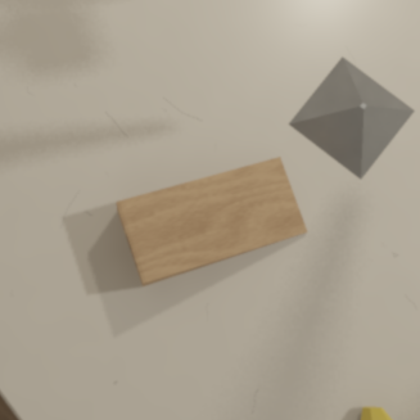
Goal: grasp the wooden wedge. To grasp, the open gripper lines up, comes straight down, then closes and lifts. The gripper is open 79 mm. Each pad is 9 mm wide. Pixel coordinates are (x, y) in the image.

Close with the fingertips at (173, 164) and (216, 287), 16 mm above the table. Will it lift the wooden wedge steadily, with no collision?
Yes
